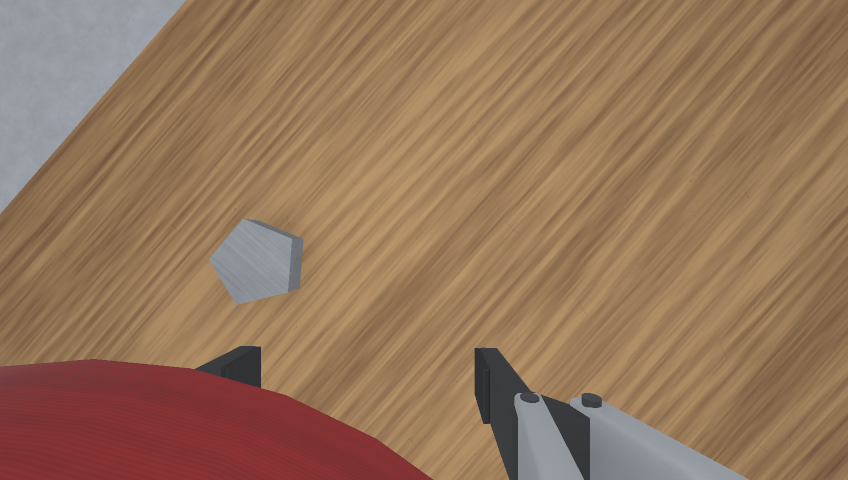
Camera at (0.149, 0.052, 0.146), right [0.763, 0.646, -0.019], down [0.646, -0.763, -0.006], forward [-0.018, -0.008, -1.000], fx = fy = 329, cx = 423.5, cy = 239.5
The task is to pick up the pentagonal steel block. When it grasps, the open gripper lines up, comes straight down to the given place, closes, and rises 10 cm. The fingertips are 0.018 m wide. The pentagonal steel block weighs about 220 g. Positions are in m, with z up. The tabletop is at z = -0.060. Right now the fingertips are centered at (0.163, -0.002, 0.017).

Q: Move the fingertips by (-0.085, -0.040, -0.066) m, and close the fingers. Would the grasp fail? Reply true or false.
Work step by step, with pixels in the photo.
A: Open fingertips: (169, 284) and (307, 284)
Their height above the table: 0.011 m
Way in: clear.
The fingers overlap it by 0.006 m from their tips.
Width at the pads: 0.041 m
Once gripped, the pads press on it about 20° from head-on.
Weight: about 220 g
Center of mass: (261, 261), 0.013 m horizontally from the middle of where it's gripped
The pads can hold that.
Answer: false
